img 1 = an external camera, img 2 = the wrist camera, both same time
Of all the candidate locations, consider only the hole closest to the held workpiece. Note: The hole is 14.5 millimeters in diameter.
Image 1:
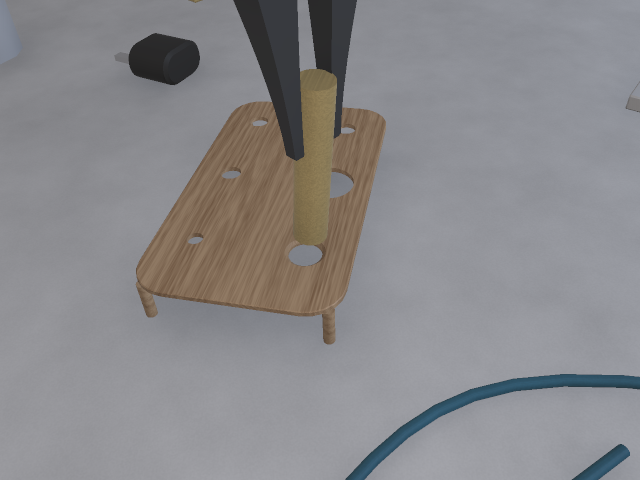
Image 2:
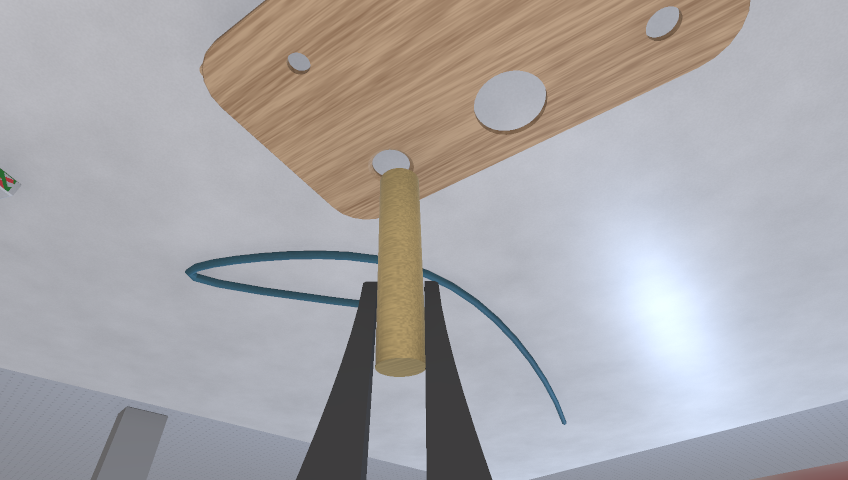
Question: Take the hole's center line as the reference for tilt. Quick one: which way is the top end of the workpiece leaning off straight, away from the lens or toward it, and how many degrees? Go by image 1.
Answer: Toward the lens, 2.7°
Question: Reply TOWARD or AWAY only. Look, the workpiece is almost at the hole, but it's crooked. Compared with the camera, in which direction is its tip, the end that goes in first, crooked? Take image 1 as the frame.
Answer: AWAY
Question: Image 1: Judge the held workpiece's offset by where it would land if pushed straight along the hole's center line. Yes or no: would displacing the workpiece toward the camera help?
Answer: Yes
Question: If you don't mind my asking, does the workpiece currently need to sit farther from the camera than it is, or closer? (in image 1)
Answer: closer
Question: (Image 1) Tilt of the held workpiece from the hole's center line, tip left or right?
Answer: left
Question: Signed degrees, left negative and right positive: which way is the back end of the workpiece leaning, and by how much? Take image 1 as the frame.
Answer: +3.8°
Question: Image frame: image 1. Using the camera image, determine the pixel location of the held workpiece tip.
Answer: (310, 233)
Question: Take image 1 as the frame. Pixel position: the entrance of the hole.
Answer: (305, 251)
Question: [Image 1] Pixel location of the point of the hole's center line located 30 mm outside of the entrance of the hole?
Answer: (301, 195)
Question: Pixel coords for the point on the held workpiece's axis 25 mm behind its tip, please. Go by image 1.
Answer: (311, 186)
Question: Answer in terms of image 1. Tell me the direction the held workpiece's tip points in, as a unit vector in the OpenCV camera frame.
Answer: [-0.04, 0.72, 0.70]
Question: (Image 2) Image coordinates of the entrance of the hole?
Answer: (391, 167)
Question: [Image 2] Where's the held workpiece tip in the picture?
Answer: (399, 181)
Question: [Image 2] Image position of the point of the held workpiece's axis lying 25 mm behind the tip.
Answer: (399, 235)
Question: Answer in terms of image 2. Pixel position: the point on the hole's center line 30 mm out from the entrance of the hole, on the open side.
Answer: (388, 224)
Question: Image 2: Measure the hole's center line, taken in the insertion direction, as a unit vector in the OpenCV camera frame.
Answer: [-0.02, -0.75, 0.66]
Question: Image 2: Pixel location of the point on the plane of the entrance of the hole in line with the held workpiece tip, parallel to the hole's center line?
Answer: (399, 167)
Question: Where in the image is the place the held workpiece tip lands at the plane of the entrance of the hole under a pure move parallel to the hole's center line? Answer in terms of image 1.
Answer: (311, 248)
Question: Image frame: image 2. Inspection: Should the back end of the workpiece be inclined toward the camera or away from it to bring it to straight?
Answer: The back end should be inclined 4.5° toward the camera.
